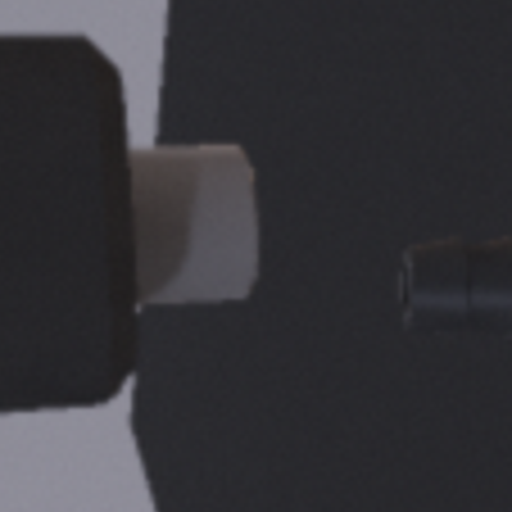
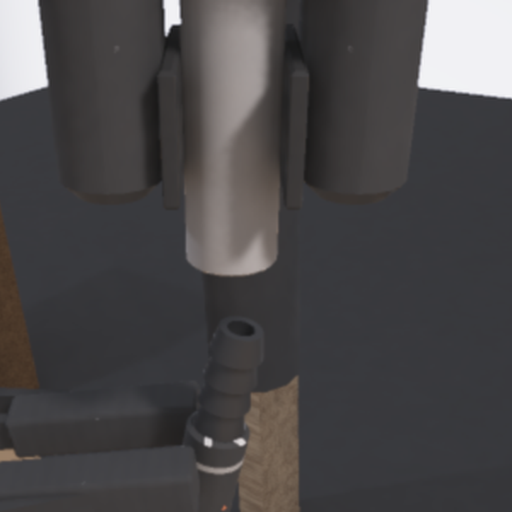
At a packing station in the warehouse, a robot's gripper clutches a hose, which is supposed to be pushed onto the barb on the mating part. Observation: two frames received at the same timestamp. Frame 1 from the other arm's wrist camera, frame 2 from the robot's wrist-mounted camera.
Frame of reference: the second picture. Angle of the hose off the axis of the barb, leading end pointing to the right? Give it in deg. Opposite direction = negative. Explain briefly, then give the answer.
Leading end at (231, 257)
20 mm back along its center line: (232, 90)
If it were straight, that would be at (265, 96)
The difference has a component of 33.6 px to the left
At about 8.9 px/mm, that's 33.6 / 8.9 = 3.8 mm
Its rear end leans asin(3.8 / 20) = 11° that way, so its leading end points to the right
=> +11
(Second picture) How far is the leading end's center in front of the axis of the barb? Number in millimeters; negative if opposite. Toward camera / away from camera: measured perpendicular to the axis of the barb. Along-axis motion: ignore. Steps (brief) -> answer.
The second picture: leading end at (231, 257), barb at (241, 328)
The first picture: leading end at (241, 222), barb at (406, 288)
Let g be the gap along the axis, d the offset away from the second picture's camera, and s the offset to the right in the second picture
s ≈ -3.3 mm
In the second picture it looks 8.4 mm out along the axis: 0.86 g + 0.51 d + 0.01 s = 8.4
In the first picture it looks -5.0 mm across the axis (down is positive): 0.99 d - 0.1 s = -5.0
Solving: g = 13.0 mm, d = -5.4 mm
=> +5.4
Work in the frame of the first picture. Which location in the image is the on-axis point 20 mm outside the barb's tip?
(146, 290)
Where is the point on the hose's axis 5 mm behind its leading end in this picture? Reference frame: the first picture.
(174, 224)
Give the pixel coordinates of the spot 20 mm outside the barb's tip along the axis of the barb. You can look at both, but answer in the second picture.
(272, 193)
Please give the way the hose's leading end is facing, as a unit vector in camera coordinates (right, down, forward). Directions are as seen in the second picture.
[0.00, 0.79, 0.62]
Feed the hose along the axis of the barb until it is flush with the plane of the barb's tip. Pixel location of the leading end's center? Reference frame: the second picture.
(213, 343)
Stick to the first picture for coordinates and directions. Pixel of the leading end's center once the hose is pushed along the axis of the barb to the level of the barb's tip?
(413, 222)
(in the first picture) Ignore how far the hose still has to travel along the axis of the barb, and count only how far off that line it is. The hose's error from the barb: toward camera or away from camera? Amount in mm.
Toward camera, 3.7 mm.
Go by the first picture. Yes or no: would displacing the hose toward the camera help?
No
